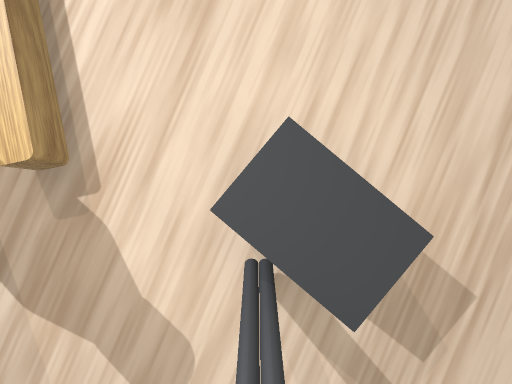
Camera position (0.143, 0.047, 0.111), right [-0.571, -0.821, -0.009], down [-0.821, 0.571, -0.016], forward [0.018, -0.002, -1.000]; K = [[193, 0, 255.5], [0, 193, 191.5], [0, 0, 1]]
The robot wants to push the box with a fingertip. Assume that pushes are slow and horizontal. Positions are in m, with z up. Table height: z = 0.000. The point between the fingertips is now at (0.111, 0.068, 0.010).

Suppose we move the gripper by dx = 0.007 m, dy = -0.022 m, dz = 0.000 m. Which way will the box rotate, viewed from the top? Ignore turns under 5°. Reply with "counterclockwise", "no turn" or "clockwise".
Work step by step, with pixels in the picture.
The push goes from (258, 267) to (286, 232).
In the picture, it goes mostly up.
The center of mass is at (306, 216). Projected to the push's height, it's at (300, 214).
The push's line passes through the center of mass.
Pushing up, through the center of mass, slides it with almost no turn.
Answer: no turn
